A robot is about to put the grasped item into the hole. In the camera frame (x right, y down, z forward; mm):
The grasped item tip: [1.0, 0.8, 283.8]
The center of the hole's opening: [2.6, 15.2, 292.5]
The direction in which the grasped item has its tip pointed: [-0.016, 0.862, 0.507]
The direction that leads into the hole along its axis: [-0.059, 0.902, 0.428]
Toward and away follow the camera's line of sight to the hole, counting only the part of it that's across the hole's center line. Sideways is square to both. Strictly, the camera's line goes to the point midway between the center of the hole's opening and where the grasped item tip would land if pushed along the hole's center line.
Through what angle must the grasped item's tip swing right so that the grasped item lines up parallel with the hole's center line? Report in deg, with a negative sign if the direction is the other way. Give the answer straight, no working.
-2
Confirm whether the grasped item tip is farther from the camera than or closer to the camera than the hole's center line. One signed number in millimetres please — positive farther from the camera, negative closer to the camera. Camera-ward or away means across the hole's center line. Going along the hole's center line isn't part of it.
-1.7
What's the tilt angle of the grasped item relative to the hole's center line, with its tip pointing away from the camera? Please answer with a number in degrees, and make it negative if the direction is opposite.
+5
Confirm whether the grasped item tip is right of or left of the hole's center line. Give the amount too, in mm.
2.5 mm left
